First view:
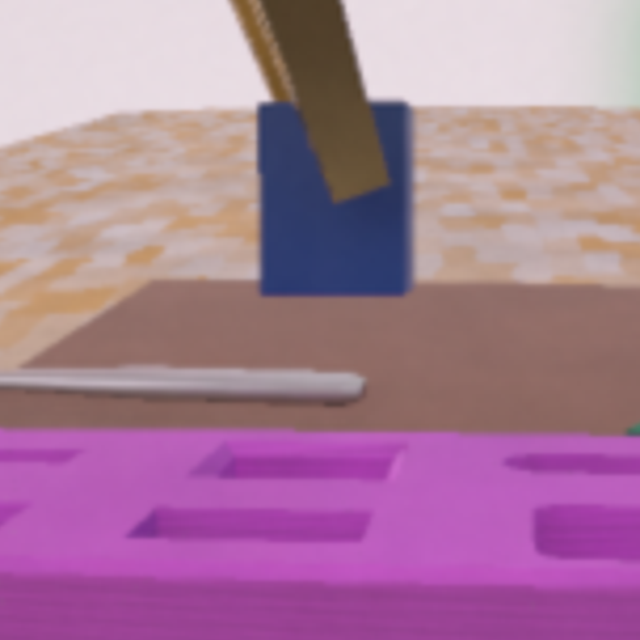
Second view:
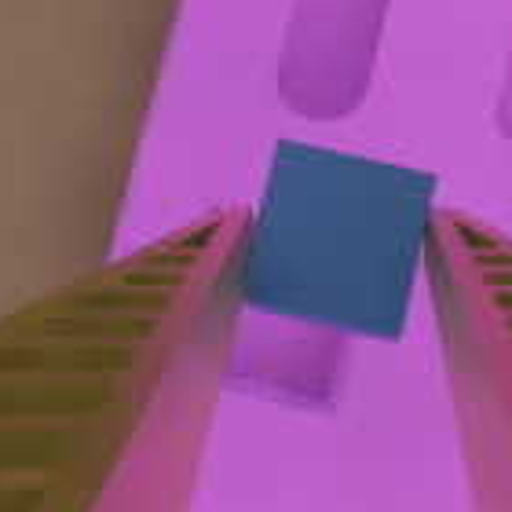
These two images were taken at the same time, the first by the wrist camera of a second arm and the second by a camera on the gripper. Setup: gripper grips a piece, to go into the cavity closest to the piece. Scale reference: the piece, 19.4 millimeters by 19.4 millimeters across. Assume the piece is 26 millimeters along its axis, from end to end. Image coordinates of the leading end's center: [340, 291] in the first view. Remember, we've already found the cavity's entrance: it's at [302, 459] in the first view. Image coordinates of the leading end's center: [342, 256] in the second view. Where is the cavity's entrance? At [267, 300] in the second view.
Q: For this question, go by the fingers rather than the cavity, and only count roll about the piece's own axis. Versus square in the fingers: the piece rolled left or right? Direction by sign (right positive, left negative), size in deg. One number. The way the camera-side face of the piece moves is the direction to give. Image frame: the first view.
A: -13
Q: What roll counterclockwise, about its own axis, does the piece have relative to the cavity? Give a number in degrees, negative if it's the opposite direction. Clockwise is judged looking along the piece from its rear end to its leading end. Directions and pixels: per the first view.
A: 0
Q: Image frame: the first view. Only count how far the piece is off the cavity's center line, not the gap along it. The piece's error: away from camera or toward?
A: Toward the camera.
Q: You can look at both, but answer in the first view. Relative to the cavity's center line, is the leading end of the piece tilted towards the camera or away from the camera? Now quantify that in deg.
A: 0°
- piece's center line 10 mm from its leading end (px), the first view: [340, 218]
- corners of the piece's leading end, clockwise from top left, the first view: [259, 296], [282, 287], [415, 287], [406, 296]
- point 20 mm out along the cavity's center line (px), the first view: [301, 323]
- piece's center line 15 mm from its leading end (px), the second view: [340, 245]
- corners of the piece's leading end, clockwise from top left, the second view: [290, 171], [427, 203], [395, 343], [255, 309]
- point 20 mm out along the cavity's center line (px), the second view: [256, 291]
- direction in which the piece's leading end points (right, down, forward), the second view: [0.01, 0.22, 0.98]
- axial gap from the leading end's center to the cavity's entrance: 25 mm
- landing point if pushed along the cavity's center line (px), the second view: [345, 271]
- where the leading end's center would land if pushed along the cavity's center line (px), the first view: [341, 473]
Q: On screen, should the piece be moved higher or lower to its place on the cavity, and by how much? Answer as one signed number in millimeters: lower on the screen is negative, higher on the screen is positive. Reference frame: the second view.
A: -4 mm
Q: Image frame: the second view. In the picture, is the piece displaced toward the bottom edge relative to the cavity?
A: No
